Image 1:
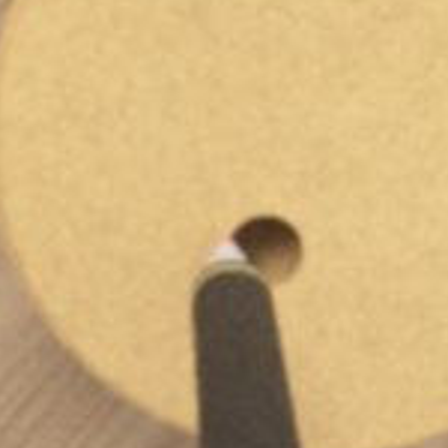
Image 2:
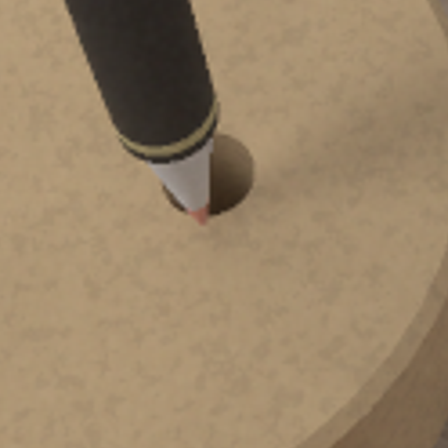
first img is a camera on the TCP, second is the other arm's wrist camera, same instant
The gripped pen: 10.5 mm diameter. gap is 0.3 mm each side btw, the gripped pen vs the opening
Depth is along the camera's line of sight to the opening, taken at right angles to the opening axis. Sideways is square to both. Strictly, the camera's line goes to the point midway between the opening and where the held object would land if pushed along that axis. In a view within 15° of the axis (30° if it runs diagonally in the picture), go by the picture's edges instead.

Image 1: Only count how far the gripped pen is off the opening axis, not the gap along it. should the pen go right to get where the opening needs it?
yes
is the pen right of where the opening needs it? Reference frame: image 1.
no
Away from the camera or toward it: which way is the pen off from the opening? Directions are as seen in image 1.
toward
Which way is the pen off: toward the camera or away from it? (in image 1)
Toward the camera, 2.9 mm.
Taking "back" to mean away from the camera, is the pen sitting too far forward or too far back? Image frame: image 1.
too far forward
